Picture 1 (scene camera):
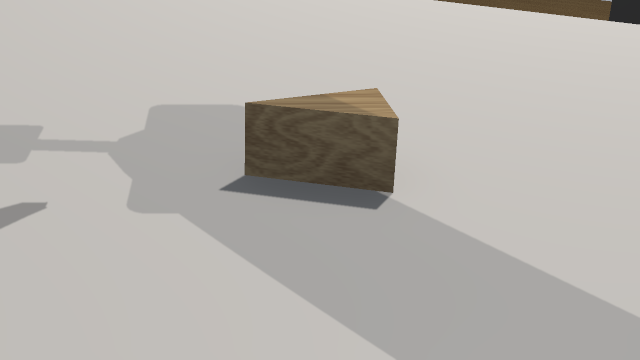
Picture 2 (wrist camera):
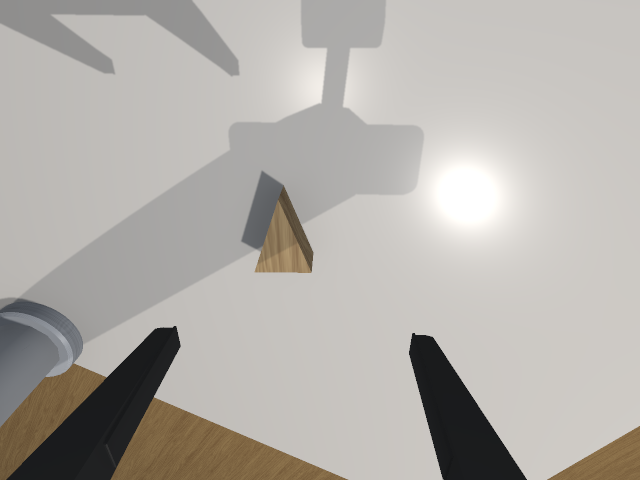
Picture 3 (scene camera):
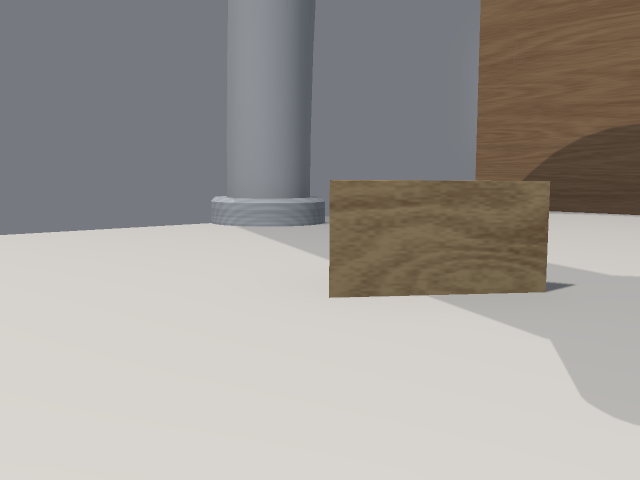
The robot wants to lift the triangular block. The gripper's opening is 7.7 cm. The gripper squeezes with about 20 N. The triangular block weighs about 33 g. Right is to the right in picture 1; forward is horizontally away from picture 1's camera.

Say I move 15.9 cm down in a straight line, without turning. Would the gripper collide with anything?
No.
